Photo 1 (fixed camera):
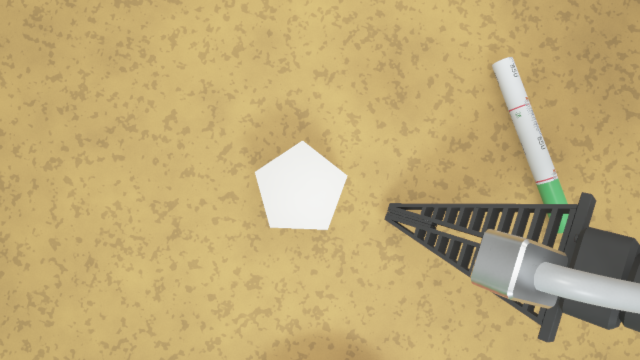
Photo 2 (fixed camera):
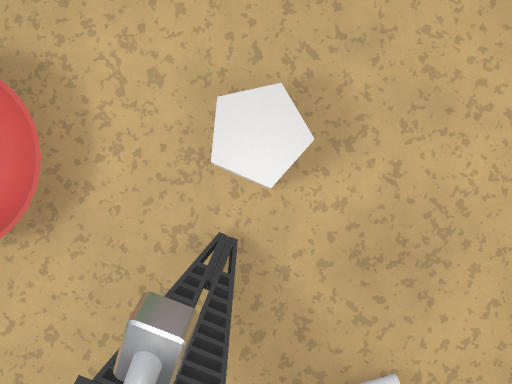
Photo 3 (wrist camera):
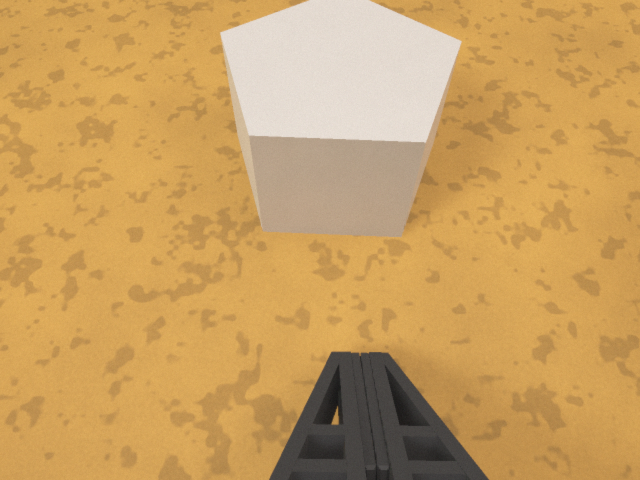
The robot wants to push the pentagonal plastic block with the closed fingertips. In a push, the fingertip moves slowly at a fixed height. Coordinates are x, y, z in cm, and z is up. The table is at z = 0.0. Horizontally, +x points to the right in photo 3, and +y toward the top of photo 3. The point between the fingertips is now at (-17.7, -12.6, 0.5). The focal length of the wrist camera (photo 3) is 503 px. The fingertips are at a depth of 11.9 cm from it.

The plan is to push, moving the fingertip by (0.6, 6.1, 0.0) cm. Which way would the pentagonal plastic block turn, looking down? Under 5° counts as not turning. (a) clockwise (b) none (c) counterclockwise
c
